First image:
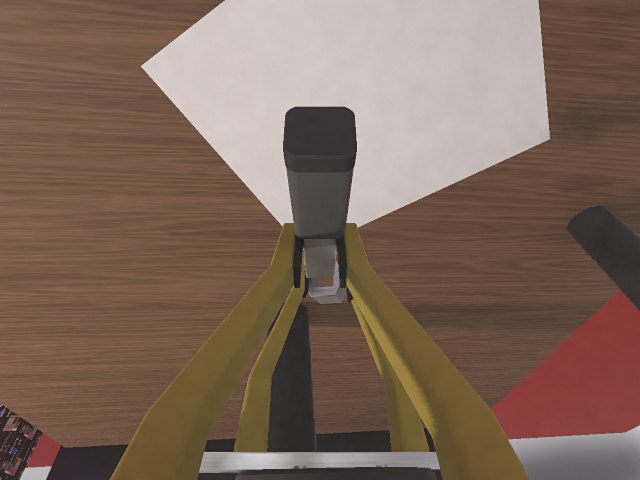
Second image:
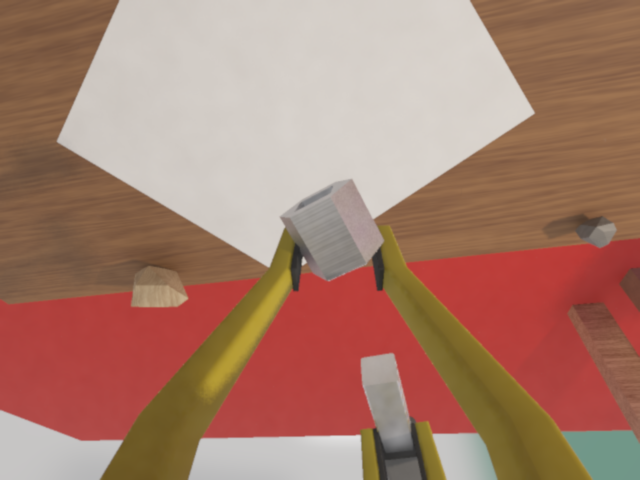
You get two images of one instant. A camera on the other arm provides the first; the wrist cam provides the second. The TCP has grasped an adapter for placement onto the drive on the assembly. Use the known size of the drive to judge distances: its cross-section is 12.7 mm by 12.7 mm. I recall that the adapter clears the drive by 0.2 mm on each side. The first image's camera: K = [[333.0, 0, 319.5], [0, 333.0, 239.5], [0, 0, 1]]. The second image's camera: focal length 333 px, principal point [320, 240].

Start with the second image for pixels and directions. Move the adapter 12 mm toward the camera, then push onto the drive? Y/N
No. Tilt the adapter's tail end 13° right and 9° toward the camera, pivoting on its leading end. Then make that move, and guide it straight on.
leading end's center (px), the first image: [322, 275]
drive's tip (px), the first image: [320, 264]
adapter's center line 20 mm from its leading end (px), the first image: [329, 283]
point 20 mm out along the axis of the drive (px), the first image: [320, 281]
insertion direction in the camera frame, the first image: [0.00, -0.48, -0.88]
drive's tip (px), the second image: [378, 368]
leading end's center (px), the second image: [347, 258]
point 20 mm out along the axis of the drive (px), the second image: [367, 327]
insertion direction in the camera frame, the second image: [0.27, 0.86, 0.43]
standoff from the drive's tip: 41 mm
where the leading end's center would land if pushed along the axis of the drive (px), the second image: [372, 345]
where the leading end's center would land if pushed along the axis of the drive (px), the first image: [322, 242]
